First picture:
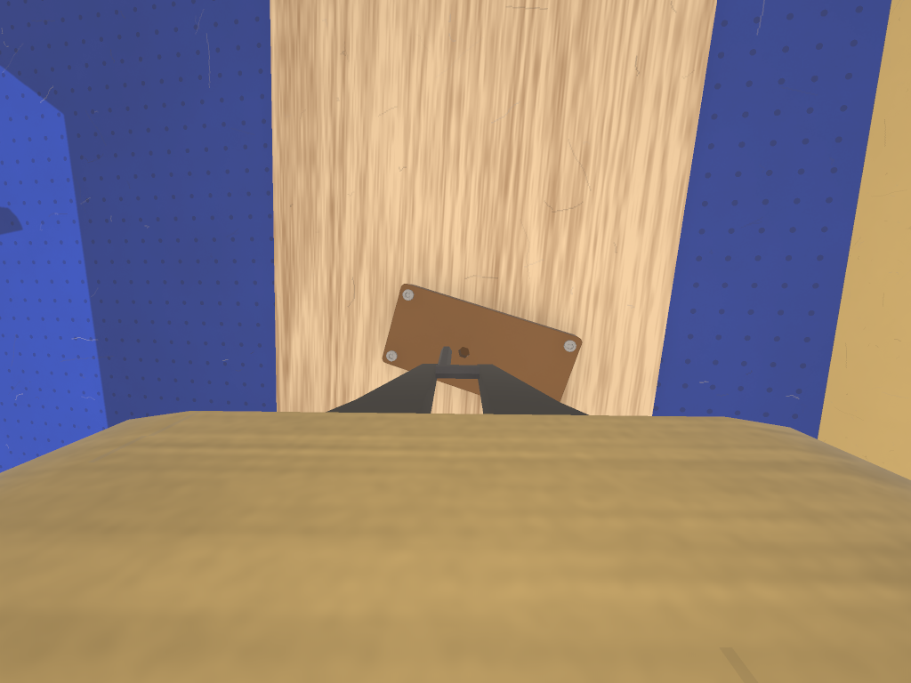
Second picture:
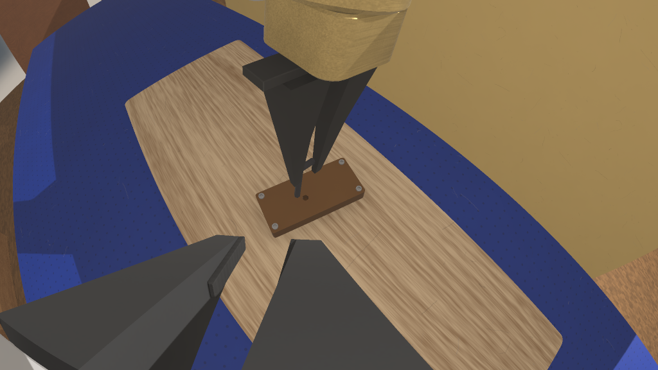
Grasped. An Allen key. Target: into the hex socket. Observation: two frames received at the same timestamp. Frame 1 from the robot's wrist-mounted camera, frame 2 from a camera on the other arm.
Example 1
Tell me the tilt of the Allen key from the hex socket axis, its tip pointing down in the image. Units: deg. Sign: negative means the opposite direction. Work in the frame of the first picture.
-2.0
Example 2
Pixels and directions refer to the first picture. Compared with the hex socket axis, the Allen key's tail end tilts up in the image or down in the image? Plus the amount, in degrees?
Down, 2.0 deg
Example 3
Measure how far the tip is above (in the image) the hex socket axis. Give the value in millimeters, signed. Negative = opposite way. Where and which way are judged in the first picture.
+2.5
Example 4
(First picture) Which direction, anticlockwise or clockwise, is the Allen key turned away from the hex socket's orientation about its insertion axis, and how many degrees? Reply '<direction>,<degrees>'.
anticlockwise,16.2
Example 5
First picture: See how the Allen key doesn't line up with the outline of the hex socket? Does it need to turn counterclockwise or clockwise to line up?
clockwise
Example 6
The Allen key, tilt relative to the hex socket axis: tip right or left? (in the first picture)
Left
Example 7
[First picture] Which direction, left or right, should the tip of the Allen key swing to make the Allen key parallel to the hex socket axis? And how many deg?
Right, 8.6 deg
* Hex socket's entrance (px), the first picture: [463, 352]
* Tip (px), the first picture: [446, 350]
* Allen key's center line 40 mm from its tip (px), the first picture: [443, 370]
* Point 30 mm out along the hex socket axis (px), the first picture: [455, 363]
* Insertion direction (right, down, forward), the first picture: [0.16, -0.14, 0.98]
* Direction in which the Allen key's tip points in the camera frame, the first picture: [0.01, -0.17, 0.98]
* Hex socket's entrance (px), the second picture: [305, 197]
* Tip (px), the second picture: [297, 195]
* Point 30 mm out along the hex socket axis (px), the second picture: [303, 182]
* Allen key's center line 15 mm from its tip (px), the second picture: [298, 186]
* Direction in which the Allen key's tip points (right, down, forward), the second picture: [-0.16, 0.56, 0.81]
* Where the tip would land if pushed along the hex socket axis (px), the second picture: [297, 200]
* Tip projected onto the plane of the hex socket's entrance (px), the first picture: [450, 347]
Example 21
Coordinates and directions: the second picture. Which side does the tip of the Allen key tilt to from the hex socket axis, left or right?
Left
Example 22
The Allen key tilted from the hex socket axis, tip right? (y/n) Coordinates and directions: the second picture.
No
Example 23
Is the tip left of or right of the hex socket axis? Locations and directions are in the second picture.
Left
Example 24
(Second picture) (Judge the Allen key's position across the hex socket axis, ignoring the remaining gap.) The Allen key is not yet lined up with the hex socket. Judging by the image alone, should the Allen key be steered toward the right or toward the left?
Toward the right
